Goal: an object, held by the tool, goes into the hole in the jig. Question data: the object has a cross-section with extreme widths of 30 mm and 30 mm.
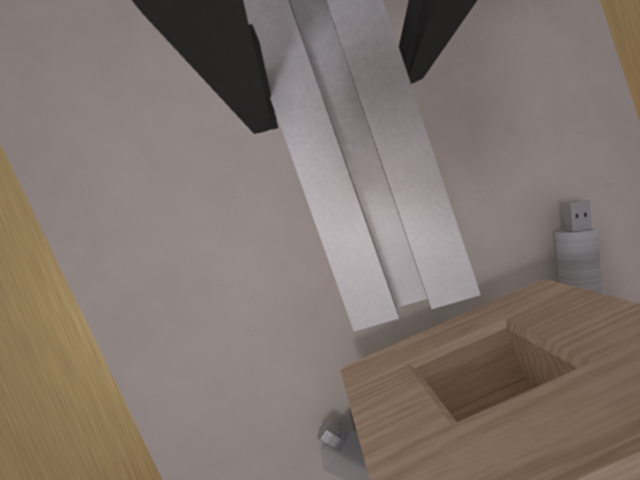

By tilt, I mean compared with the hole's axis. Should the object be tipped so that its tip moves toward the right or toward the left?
Its tip should move toward the right.

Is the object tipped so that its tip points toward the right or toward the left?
Its tip points toward the left.

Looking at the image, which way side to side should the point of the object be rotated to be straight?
Right

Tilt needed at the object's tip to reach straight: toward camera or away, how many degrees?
Away, 1.7°

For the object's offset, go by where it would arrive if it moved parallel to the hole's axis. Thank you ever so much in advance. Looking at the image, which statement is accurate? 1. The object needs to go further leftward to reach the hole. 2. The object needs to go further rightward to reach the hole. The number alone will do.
2

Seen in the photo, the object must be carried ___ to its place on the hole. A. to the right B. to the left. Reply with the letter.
A

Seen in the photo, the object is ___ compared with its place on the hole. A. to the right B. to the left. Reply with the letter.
B
